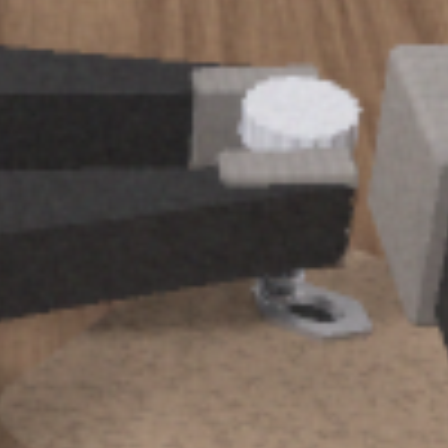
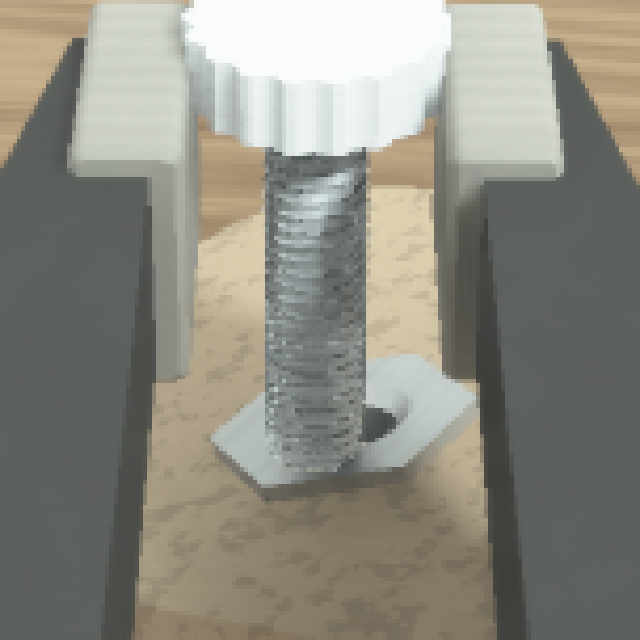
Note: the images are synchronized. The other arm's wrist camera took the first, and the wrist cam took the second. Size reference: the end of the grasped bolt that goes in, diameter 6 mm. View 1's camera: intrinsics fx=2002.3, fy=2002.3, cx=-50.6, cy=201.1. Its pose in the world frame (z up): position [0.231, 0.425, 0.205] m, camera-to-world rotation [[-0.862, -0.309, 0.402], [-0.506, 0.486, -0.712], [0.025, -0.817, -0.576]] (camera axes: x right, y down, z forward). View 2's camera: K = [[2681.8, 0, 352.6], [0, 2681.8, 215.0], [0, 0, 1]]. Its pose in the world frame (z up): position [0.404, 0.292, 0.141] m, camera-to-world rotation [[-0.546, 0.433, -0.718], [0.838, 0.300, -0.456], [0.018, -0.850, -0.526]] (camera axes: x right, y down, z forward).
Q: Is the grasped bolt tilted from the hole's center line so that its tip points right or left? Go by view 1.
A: right
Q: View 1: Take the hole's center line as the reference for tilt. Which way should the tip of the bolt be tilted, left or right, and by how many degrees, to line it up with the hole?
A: Left, 5 degrees
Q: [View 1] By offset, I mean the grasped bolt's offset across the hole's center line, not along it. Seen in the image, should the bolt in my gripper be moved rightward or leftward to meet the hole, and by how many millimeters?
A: Rightward, 4.6 mm
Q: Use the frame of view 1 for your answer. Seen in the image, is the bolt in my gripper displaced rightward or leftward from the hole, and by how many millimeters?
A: Leftward, 4.6 mm
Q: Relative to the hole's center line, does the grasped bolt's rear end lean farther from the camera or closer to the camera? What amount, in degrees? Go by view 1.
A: closer, 15°
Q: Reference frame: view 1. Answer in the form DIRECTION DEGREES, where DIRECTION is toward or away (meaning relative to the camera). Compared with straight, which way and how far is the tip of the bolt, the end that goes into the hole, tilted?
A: away 15
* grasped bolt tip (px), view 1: (279, 293)
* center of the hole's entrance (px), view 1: (312, 307)
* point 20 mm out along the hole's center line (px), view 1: (347, 167)
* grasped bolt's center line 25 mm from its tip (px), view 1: (298, 133)
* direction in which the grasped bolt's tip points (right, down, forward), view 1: [0.00, 0.82, 0.57]
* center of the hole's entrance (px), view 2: (342, 417)
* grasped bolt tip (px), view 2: (315, 443)
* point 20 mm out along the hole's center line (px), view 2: (272, 119)
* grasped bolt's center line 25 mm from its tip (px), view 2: (316, 80)
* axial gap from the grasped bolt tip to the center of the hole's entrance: 0.9 mm
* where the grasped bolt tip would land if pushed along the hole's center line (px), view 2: (318, 455)
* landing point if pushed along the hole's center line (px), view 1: (277, 299)
